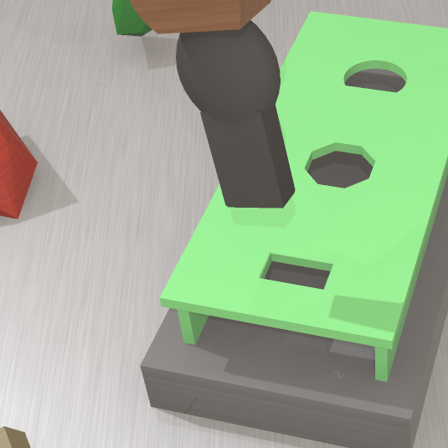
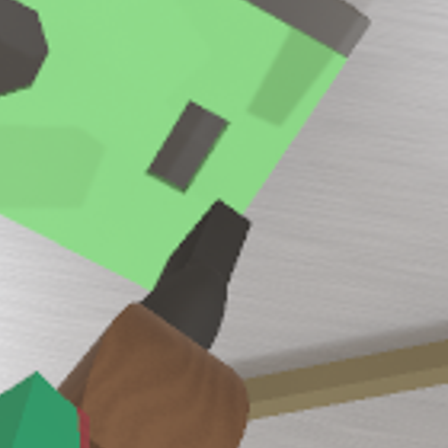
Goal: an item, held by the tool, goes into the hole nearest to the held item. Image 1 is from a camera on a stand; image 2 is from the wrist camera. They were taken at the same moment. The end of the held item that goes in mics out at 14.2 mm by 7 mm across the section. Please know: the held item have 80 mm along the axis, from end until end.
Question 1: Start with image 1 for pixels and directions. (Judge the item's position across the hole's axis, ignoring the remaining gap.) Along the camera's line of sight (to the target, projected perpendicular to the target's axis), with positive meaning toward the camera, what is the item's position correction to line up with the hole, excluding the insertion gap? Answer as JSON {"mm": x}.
{"mm": -3.5}
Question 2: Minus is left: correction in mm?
6.7 mm
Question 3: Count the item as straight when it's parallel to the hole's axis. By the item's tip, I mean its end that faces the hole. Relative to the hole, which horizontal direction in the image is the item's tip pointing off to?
Right
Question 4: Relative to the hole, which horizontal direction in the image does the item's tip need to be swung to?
Left
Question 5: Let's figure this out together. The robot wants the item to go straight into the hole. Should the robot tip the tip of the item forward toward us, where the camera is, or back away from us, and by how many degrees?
Back away from us, 15 degrees.
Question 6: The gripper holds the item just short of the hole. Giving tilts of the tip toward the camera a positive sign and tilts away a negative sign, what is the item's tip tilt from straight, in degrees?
+15°
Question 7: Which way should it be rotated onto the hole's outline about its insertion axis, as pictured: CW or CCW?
CCW
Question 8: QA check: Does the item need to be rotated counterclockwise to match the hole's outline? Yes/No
Yes
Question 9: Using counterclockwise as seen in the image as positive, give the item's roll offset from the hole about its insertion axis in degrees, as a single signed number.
-4
